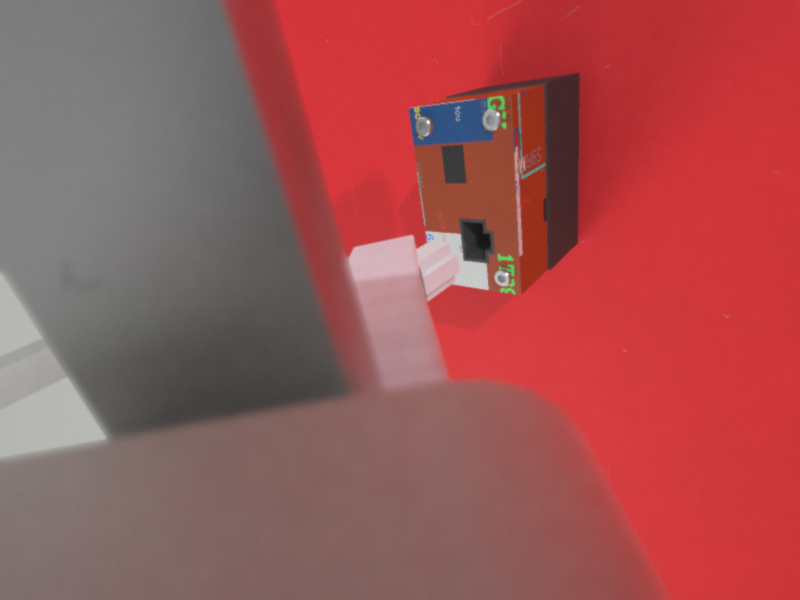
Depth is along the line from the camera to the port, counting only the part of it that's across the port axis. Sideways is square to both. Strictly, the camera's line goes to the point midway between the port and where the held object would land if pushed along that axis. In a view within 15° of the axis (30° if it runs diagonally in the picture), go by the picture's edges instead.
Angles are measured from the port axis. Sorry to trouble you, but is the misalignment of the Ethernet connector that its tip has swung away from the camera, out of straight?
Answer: No

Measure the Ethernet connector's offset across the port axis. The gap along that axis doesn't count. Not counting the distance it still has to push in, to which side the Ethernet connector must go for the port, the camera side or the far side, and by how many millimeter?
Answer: To the far side, 2.9 mm.

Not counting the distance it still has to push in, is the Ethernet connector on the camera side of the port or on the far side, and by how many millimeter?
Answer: On the camera side, 2.9 mm.
